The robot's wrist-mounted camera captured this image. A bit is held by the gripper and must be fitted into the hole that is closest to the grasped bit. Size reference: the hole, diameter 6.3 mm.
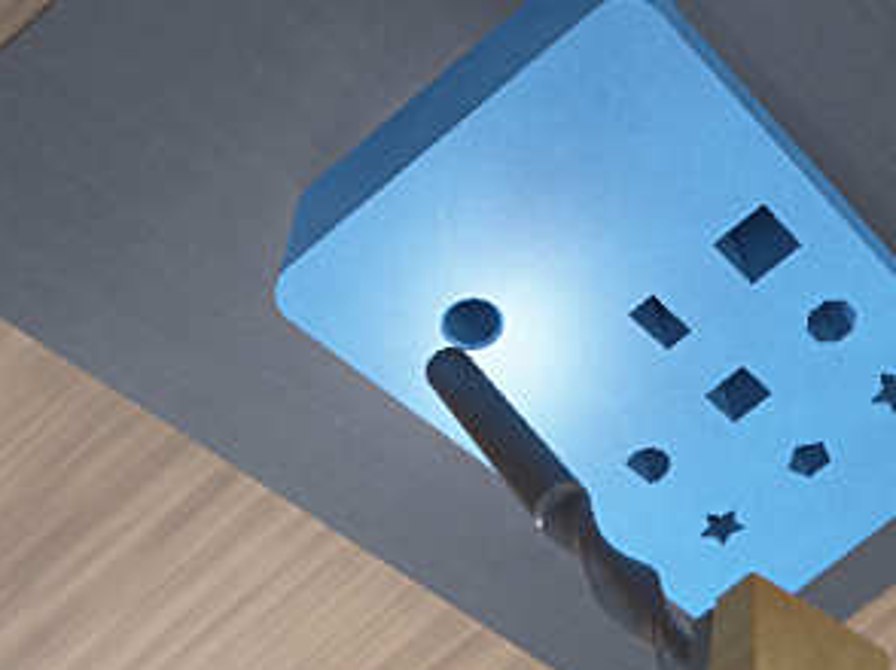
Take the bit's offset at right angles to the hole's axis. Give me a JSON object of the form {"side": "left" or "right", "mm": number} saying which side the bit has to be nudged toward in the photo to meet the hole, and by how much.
{"side": "right", "mm": 3.0}

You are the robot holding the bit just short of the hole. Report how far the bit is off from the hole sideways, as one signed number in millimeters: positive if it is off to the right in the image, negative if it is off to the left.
-3.0 mm

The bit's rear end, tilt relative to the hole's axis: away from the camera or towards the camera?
Towards

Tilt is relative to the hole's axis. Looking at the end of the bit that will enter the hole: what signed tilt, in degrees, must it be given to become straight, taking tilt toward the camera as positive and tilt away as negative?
8.0°

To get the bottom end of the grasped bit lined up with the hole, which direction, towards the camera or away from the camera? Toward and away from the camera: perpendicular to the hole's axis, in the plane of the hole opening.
Towards

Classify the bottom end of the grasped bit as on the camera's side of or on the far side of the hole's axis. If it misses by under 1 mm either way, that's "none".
Far side

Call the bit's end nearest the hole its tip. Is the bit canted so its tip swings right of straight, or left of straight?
Left

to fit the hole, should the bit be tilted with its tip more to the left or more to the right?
right
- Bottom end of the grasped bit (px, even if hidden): (446, 366)
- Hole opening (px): (472, 324)
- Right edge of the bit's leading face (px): (464, 363)
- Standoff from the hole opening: 4.3 mm
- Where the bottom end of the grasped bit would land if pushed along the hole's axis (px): (446, 345)
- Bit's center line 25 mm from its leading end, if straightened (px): (444, 514)
